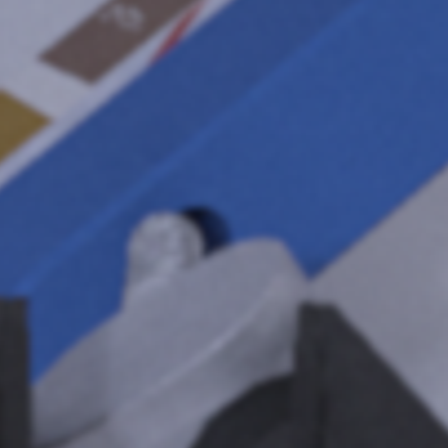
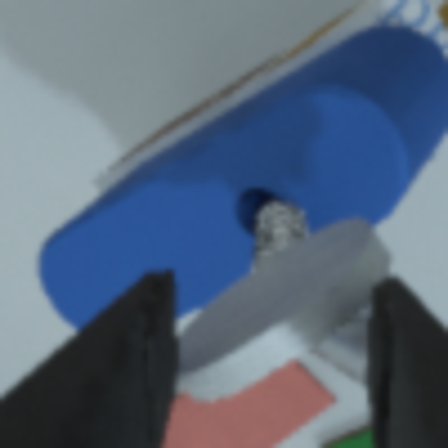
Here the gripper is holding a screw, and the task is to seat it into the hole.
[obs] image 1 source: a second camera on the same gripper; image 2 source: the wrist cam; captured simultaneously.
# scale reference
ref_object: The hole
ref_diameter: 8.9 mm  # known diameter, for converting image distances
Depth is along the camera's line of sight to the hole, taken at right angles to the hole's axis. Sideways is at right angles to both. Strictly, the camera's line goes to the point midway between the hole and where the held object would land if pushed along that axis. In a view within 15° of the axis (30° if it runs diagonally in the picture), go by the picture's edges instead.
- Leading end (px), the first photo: (166, 245)
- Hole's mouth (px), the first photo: (195, 244)
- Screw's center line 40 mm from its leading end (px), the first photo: (153, 416)
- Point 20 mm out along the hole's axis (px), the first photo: (264, 291)
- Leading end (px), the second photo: (282, 226)
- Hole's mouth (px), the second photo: (261, 214)
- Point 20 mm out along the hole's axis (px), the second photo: (205, 275)
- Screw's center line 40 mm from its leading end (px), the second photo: (275, 347)
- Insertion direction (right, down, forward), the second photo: [0.35, -0.50, 0.80]
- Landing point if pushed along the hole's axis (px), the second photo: (286, 222)
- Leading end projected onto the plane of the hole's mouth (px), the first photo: (161, 242)
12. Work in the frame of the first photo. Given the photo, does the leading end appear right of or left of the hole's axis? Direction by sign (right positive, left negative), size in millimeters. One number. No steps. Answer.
-4.0
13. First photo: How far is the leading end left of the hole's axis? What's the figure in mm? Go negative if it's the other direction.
4.0
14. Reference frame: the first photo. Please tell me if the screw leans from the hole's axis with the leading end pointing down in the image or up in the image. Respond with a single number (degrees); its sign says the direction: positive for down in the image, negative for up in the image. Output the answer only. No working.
-7
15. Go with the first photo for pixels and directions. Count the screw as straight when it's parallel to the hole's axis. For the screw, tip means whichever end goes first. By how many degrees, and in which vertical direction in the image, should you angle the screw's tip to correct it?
7° down
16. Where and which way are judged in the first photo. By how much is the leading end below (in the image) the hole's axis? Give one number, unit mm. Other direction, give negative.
-0.6
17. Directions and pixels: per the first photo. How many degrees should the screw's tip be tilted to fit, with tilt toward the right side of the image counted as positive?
-21°
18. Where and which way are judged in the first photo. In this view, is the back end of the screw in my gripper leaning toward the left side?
Yes
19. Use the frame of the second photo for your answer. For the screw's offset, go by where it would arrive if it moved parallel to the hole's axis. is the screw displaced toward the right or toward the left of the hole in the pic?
toward the right
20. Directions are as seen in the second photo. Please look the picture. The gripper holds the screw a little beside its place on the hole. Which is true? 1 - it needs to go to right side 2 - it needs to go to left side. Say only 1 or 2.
2
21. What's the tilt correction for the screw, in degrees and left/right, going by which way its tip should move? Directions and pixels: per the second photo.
12° right
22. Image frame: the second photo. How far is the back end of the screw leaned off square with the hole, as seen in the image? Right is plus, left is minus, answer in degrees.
12°
